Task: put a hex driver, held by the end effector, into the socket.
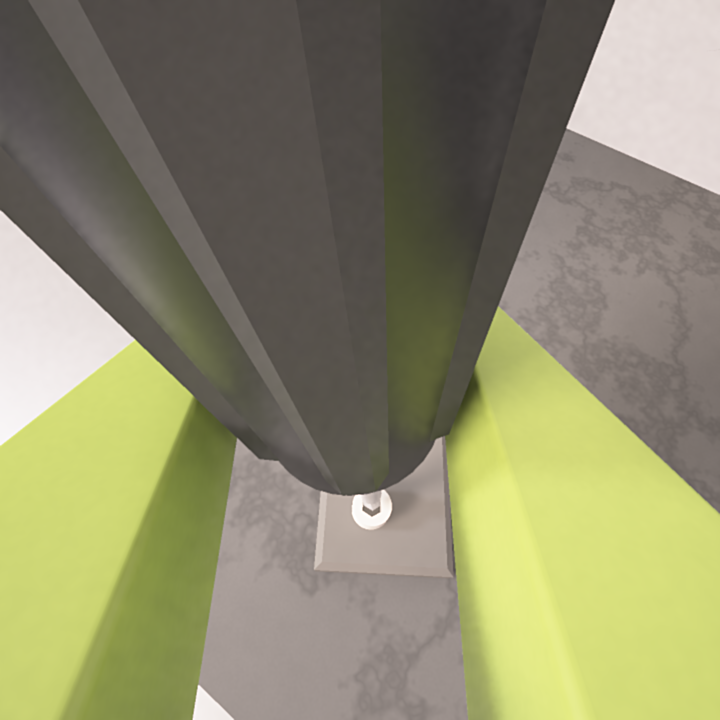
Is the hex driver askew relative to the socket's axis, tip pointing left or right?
Right

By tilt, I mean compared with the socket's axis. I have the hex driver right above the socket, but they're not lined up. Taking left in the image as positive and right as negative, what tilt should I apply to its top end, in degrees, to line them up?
-6°

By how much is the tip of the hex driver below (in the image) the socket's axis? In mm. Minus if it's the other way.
-0.8

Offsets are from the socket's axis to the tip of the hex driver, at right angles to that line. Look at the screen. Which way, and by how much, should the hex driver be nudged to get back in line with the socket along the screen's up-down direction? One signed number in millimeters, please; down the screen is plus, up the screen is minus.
+0.8 mm

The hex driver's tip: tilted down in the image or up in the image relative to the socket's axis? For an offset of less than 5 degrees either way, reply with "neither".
neither

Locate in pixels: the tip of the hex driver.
x=372, y=500

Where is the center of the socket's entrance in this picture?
x=372, y=505

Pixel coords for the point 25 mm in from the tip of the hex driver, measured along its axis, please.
x=368, y=480

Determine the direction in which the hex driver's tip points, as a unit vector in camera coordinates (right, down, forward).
[0.06, 0.45, 0.89]

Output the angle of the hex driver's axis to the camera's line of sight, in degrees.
10

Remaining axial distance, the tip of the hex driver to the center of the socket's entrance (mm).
Hard to tell from nearly end-on: about 0 to 11 mm. A side view would settle it.

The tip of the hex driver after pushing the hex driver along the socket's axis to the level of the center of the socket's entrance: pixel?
x=371, y=502

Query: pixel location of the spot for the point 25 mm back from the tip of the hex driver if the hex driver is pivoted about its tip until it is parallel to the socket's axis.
x=379, y=477
